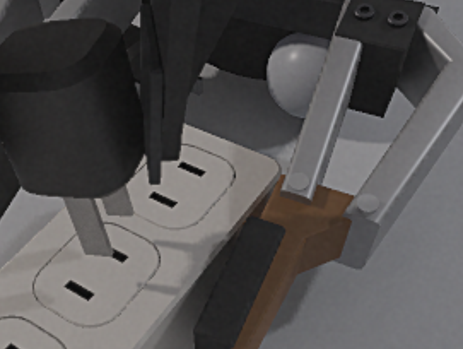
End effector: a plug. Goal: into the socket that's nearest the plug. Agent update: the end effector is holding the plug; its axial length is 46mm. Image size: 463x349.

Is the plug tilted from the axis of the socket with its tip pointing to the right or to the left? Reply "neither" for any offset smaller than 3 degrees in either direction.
Right
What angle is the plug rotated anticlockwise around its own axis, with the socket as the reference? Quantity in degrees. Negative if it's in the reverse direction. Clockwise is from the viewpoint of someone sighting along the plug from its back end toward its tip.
16.2
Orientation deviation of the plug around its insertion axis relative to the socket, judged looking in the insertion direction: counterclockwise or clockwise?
counterclockwise
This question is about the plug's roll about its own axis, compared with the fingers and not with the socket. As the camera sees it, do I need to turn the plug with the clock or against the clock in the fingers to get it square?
against
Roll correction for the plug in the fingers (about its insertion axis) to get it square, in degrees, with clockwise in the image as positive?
-24.8°
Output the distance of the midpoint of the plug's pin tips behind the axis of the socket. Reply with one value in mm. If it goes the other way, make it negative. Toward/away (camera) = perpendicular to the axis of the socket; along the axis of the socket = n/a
3.1
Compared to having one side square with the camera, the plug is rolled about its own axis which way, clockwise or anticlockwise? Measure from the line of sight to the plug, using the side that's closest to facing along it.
Clockwise
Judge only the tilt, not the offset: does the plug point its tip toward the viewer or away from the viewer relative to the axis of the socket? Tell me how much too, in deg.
Toward, 8.4 degrees
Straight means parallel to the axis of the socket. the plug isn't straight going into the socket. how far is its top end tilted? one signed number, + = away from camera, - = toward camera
+8.4°
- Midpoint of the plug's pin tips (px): [110, 234]
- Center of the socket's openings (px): [96, 271]
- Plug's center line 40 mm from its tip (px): [54, 74]
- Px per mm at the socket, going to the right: 4.4
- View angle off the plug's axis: 50.1 degrees
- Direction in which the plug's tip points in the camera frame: [0.28, 0.71, 0.65]
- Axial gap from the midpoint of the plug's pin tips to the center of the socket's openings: 8.5 mm
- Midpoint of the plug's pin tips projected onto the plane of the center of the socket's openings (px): [113, 258]
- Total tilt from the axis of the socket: 12.1 degrees
